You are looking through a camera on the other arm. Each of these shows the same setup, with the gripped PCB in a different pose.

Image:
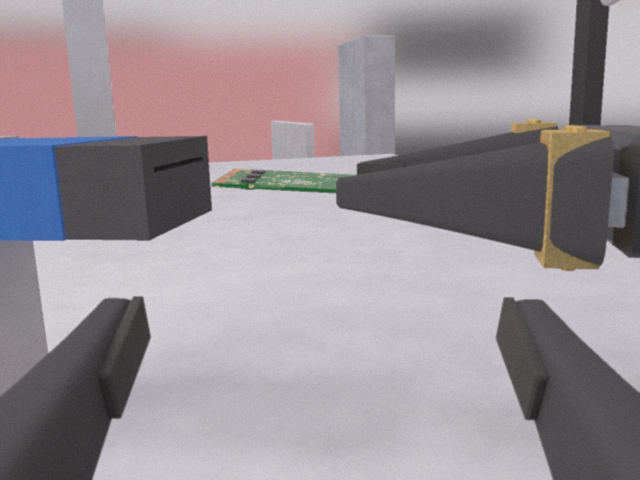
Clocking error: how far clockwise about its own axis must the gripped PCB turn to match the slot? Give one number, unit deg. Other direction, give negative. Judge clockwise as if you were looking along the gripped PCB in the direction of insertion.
0

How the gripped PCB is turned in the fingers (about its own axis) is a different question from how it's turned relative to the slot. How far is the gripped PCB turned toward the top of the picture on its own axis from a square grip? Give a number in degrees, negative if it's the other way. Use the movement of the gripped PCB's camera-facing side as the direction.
0

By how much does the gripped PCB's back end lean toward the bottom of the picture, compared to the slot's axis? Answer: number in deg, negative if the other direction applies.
3
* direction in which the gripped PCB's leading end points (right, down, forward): [-1.00, -0.05, 0.01]

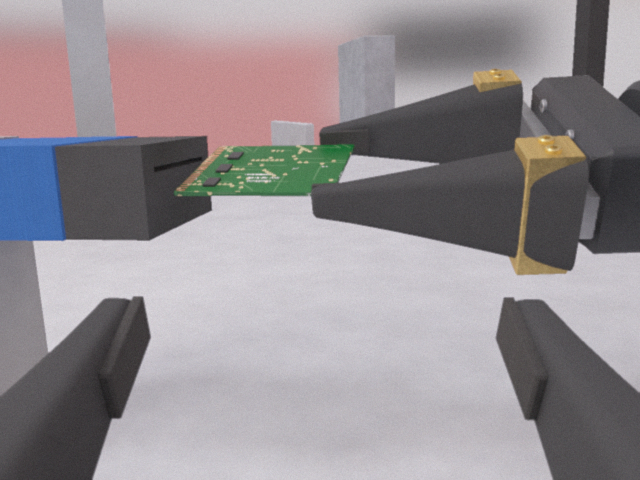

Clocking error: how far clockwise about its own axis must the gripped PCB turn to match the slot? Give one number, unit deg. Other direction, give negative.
16

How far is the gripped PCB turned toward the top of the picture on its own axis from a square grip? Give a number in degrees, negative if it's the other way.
2

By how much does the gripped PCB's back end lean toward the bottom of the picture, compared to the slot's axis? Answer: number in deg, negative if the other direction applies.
0
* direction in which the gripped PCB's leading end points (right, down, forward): [-0.97, -0.02, 0.22]

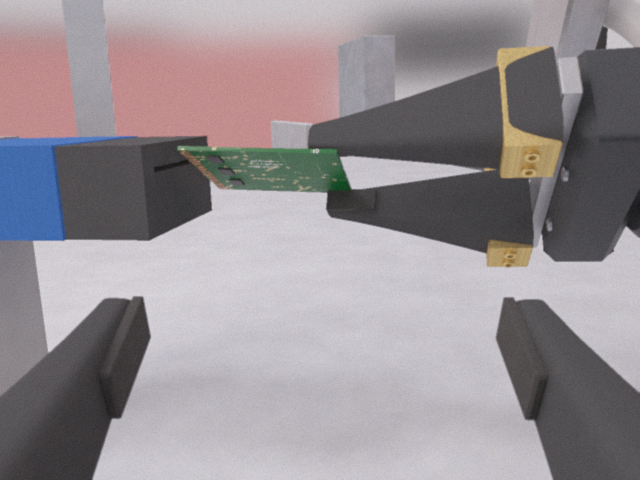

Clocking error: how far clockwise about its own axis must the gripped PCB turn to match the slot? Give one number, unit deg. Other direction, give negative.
-25

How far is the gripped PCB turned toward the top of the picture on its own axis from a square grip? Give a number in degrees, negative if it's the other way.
-16

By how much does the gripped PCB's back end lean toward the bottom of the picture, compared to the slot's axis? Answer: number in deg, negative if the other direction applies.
2
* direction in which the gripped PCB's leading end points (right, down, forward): [-0.98, -0.05, 0.17]

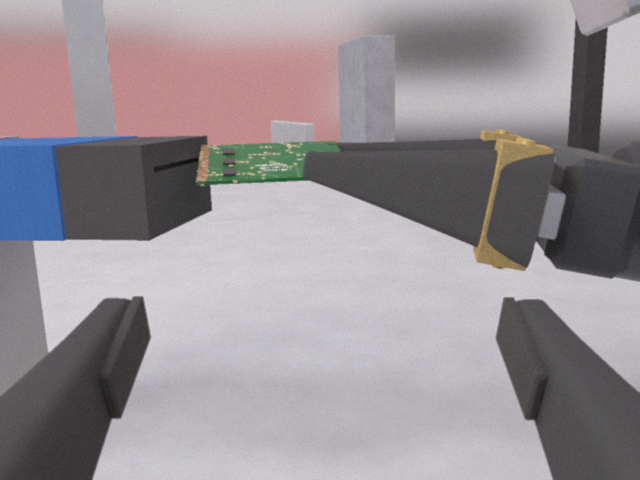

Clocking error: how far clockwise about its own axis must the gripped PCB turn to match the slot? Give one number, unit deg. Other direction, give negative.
13

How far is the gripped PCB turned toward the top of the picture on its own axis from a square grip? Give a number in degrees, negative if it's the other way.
-13

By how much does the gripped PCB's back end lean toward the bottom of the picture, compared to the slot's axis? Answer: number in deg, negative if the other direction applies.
-2
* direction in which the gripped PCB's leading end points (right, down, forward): [-0.99, 0.06, -0.14]

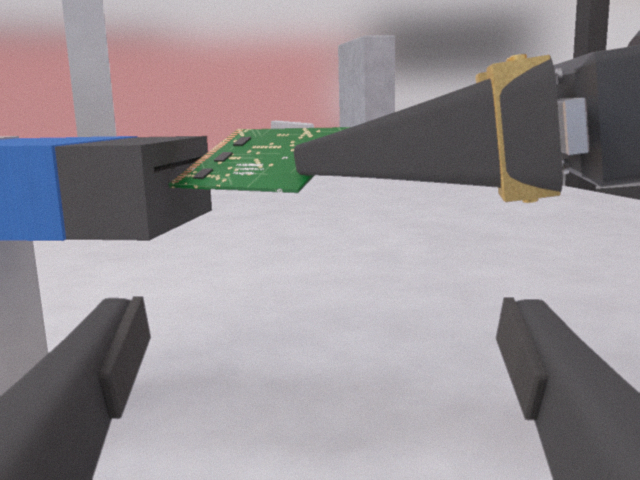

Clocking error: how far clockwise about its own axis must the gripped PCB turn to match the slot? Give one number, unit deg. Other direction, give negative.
23

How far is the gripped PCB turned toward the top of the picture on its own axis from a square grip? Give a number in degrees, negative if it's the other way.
-23

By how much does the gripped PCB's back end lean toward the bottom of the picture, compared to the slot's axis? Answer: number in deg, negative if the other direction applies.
1
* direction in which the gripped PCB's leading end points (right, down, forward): [-0.86, -0.08, 0.51]

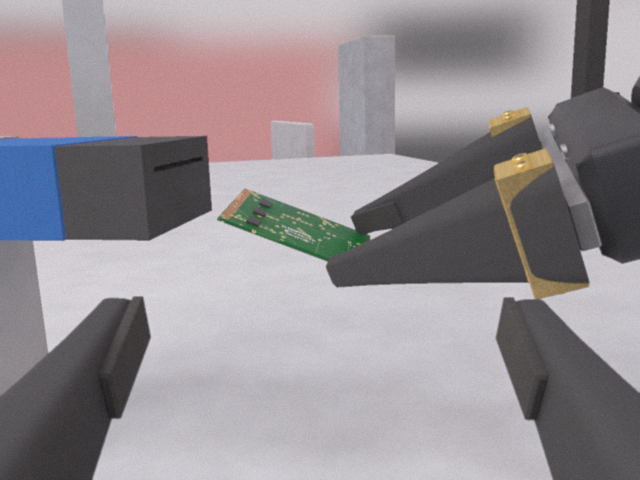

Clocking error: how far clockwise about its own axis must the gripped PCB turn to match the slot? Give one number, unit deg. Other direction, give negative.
4

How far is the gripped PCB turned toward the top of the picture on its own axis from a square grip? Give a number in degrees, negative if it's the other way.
7

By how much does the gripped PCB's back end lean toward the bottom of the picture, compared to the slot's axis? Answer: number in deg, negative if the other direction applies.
21
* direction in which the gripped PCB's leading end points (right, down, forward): [-0.94, -0.35, -0.03]

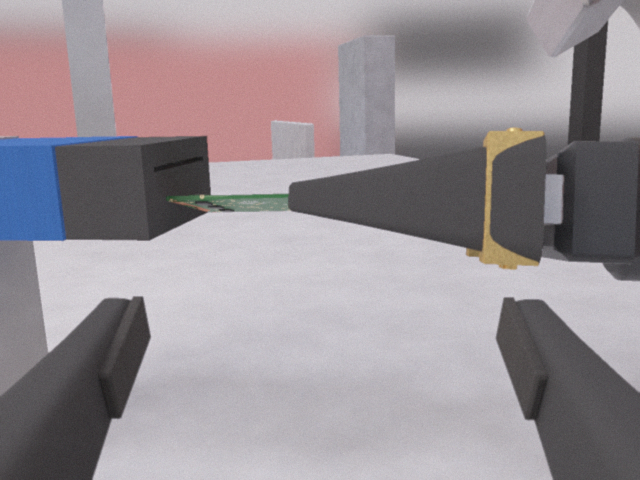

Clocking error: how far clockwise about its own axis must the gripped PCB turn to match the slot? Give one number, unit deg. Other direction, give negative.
-15

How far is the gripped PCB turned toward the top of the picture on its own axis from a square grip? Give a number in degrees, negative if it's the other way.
3

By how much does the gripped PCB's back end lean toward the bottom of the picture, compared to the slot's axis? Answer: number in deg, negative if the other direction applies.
-1
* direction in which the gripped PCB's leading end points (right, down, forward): [-0.99, 0.01, 0.16]

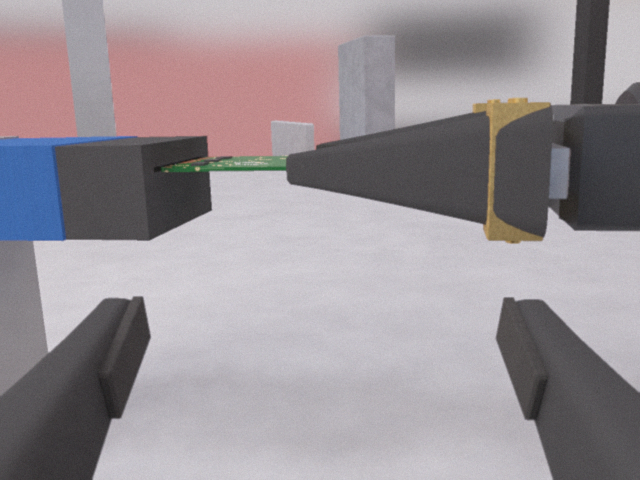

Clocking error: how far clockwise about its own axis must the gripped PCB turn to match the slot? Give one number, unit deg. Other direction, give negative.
0

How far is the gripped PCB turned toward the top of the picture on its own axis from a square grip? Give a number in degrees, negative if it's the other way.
0

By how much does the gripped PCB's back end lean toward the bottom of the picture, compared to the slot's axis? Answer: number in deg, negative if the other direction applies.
0
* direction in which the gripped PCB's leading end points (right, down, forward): [-0.98, -0.01, 0.18]
